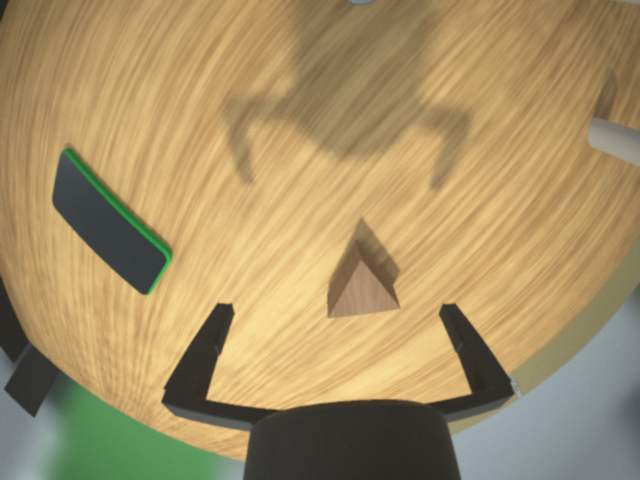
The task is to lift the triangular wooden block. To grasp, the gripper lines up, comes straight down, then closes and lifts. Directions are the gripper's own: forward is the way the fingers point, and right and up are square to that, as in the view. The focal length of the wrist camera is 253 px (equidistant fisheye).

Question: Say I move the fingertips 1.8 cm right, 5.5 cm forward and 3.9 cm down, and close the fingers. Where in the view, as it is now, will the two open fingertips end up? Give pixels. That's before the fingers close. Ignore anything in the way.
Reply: [287, 295] and [421, 294]

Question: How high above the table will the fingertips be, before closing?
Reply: 1.1 cm

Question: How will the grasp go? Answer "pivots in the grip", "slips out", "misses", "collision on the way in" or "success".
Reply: success
